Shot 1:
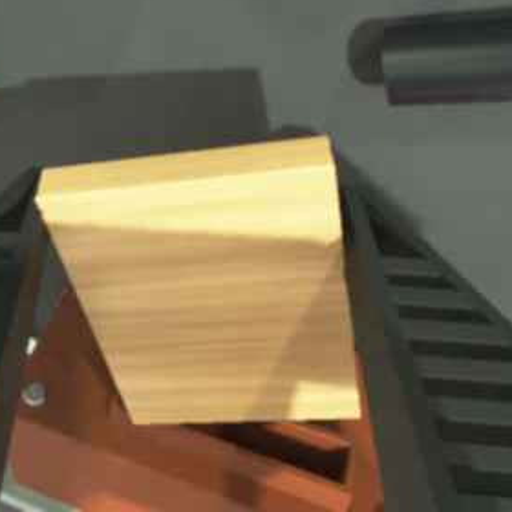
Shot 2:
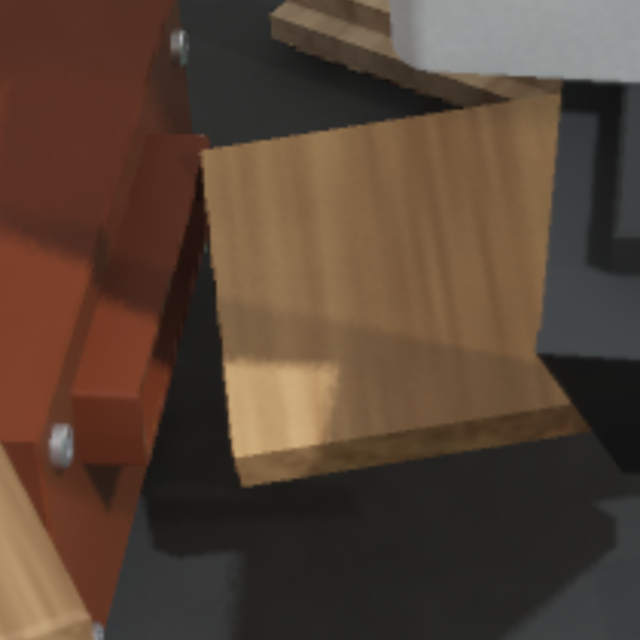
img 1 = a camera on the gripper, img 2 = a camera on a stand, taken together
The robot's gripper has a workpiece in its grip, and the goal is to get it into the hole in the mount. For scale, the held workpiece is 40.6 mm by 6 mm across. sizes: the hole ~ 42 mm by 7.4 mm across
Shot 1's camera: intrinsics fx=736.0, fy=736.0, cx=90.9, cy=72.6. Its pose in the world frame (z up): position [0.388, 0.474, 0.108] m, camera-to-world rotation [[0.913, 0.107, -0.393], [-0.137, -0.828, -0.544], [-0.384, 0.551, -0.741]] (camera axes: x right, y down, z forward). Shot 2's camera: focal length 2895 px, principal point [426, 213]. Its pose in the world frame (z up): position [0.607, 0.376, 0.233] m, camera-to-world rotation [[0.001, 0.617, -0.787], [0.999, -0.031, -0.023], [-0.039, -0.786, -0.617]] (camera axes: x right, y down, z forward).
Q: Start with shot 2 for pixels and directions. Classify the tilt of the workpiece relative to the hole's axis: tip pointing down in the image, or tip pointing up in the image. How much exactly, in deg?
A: Down, 11°
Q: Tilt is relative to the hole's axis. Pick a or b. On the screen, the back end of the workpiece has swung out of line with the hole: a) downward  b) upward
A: b
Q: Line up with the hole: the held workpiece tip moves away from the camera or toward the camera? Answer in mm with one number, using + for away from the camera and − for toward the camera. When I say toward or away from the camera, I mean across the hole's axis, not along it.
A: 0.3
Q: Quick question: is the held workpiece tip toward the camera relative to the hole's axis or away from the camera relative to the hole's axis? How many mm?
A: Toward, 0.3 mm
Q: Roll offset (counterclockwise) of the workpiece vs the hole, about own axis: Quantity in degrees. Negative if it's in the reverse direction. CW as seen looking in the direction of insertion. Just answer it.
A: 16
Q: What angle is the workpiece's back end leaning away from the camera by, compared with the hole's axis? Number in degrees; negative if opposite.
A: 6
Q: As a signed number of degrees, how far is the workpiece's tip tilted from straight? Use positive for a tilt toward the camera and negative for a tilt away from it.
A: +6°
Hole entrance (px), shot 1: [230, 422]
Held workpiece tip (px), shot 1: [242, 405]
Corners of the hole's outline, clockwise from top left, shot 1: [131, 369], [349, 445], [344, 484], [118, 401]
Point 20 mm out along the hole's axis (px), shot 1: [238, 360]
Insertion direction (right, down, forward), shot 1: [0.04, 0.81, 0.58]
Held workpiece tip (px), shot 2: [219, 313]
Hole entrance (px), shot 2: [179, 293]
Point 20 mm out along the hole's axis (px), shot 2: [361, 300]
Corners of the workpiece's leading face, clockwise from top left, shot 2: [199, 150], [207, 182], [240, 487], [232, 458]
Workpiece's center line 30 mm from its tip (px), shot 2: [492, 270]
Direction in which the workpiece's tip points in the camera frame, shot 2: [-0.99, 0.16, -0.01]
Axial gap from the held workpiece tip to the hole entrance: 4.6 mm
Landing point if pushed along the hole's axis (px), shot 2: [178, 312]
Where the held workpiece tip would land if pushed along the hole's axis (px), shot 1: [240, 419]
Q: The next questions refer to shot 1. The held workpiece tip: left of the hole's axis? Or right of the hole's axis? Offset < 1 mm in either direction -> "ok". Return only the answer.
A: Right
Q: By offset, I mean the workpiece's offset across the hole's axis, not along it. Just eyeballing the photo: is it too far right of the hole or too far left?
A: It's too far right.
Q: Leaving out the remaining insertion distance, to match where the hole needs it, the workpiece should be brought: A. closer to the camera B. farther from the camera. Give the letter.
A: A
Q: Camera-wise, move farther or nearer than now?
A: Nearer
